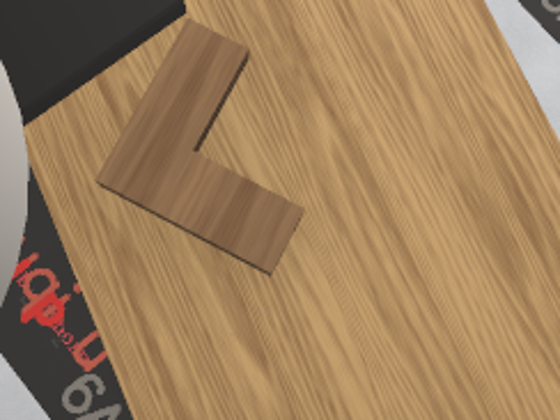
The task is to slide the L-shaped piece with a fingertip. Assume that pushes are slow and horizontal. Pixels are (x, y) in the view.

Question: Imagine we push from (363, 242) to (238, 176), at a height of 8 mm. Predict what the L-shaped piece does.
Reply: It slides along with almost no turn.
